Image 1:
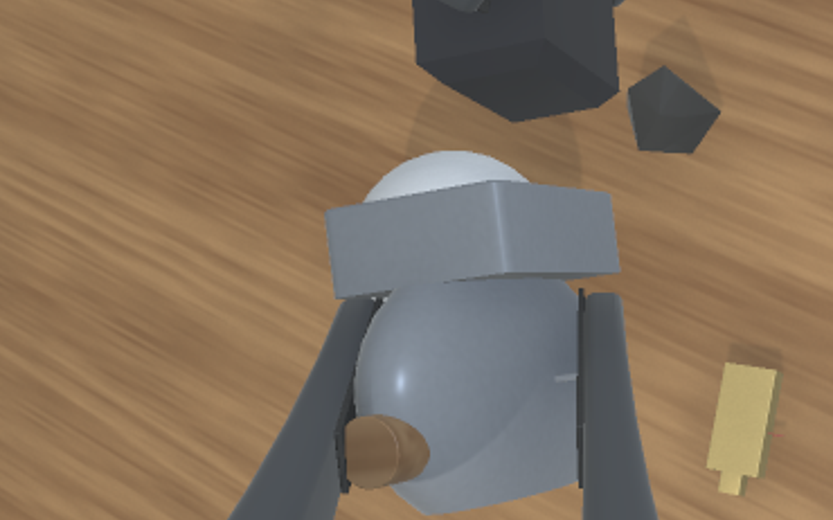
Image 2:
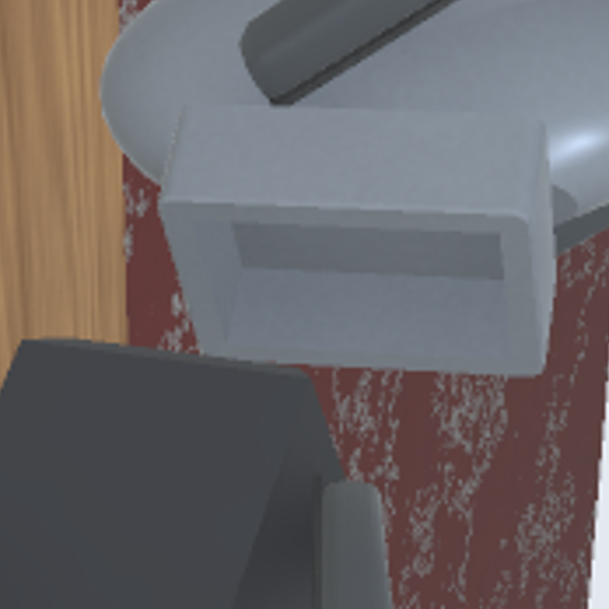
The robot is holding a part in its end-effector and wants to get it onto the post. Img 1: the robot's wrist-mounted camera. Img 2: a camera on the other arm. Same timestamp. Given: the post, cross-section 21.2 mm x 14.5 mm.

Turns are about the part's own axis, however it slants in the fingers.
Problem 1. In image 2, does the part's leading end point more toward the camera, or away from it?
toward
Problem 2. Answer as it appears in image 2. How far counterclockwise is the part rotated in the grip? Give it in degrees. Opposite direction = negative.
-24
